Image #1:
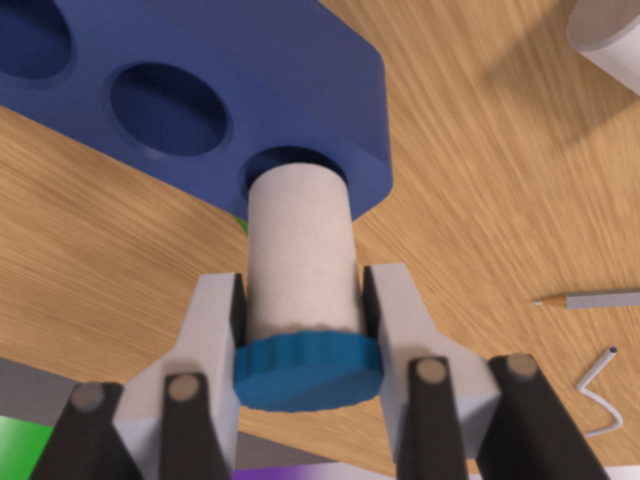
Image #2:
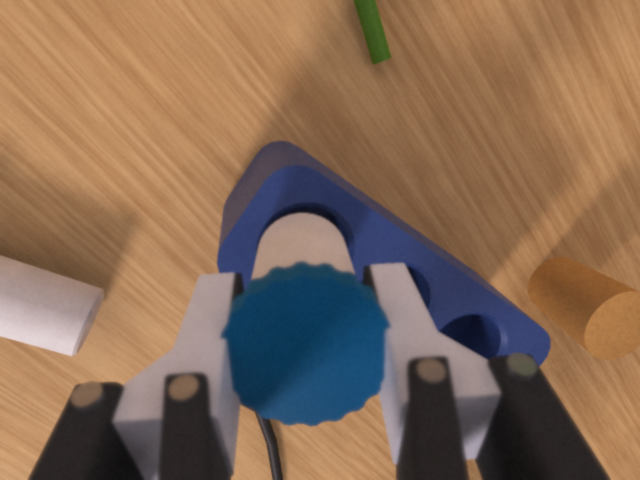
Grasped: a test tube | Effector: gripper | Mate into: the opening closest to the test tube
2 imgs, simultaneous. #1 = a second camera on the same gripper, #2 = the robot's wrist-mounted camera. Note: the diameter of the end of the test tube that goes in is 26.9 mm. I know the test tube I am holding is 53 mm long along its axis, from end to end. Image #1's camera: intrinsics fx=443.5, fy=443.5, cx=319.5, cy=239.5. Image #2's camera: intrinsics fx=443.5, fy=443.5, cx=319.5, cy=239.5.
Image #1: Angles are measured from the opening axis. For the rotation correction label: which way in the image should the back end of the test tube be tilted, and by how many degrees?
Left, 6.5°
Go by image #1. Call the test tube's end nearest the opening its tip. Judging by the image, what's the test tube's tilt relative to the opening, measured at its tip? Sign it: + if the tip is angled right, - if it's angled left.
-6.5°
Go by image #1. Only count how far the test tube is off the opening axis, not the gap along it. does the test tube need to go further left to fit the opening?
yes
